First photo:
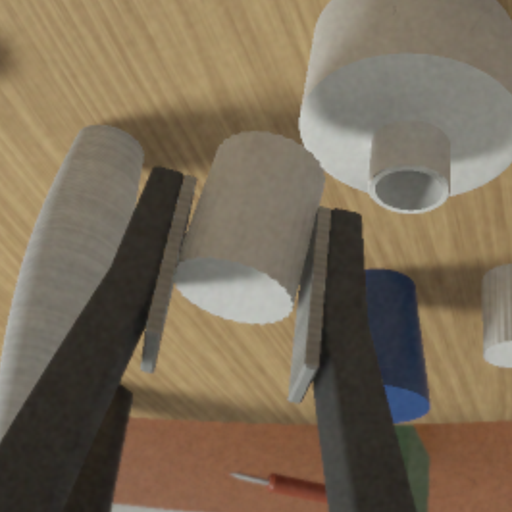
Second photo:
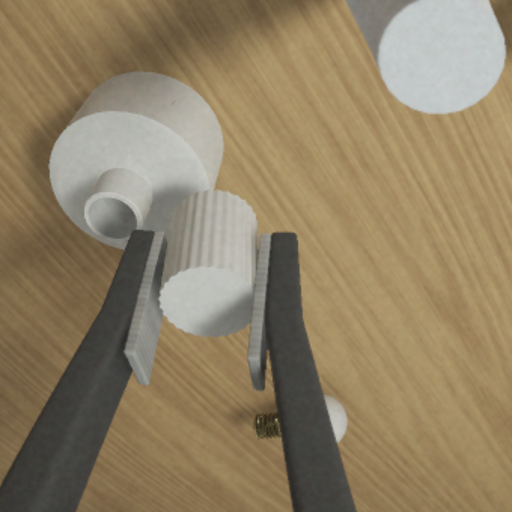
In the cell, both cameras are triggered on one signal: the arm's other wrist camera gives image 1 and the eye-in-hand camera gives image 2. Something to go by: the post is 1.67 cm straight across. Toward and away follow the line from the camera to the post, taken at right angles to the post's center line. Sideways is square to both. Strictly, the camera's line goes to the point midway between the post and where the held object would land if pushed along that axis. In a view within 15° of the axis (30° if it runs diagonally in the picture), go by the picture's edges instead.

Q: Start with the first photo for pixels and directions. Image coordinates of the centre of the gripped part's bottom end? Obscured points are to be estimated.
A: [270, 169]
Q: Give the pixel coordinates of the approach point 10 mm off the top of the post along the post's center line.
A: [406, 232]
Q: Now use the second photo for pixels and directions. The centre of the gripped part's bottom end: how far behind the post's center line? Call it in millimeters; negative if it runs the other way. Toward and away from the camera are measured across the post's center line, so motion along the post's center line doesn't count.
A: -11.8
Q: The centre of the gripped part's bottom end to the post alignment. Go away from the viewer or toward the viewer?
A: away
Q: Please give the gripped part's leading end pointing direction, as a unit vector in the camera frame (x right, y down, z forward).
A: [-0.10, -0.54, 0.84]
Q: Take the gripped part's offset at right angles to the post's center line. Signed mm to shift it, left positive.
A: 25.6 mm
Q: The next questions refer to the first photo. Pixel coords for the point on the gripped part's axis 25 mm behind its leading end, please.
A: [236, 277]
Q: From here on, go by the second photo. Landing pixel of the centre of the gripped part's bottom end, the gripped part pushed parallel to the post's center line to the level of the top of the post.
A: [215, 219]
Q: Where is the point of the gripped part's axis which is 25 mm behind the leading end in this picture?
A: [209, 293]
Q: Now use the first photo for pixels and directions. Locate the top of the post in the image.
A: [408, 191]
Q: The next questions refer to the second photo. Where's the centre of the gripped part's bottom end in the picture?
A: [214, 225]
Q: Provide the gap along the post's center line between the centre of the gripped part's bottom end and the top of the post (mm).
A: 2.3 mm
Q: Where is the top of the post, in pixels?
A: [112, 218]
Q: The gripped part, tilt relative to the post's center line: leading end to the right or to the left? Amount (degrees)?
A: left, 6°
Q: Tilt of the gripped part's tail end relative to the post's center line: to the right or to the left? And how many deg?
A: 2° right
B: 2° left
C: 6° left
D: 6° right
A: D
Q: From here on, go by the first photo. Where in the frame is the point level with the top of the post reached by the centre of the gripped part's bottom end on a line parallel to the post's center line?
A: [272, 160]
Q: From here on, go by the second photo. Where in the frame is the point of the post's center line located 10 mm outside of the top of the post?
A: [101, 242]
